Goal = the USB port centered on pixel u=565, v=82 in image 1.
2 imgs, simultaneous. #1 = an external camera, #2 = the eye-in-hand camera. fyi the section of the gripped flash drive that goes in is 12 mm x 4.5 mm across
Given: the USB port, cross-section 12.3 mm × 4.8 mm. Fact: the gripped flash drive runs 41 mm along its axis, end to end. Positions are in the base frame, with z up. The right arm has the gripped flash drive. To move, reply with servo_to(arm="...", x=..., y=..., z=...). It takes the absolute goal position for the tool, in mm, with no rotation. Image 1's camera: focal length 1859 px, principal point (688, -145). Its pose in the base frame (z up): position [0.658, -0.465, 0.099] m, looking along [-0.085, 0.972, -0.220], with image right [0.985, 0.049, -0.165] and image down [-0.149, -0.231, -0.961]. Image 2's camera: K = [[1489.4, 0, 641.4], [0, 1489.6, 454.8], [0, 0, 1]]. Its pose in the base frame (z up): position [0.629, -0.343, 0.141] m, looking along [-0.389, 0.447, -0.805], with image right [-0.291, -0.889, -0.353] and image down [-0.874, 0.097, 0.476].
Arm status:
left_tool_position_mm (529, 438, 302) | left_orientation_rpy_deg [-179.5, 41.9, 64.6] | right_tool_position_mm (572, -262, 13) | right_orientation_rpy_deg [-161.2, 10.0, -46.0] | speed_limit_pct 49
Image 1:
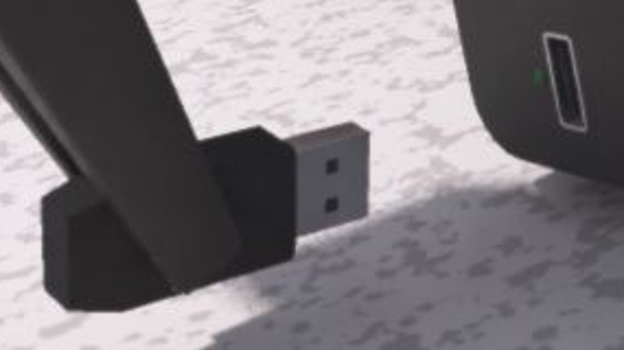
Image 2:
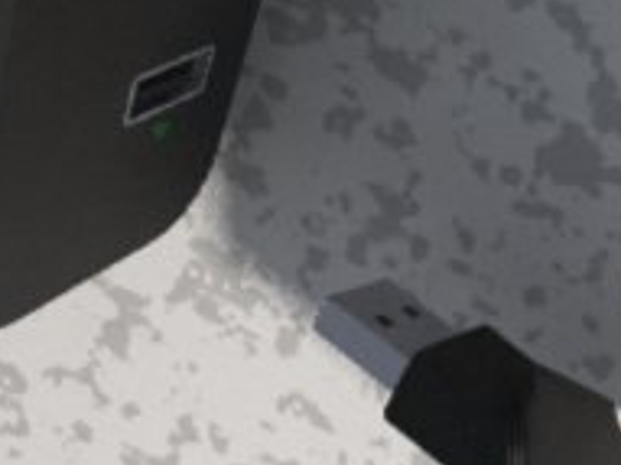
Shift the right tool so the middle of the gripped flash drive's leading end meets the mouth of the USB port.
servo_to(arm="right", x=599, y=-256, z=18)
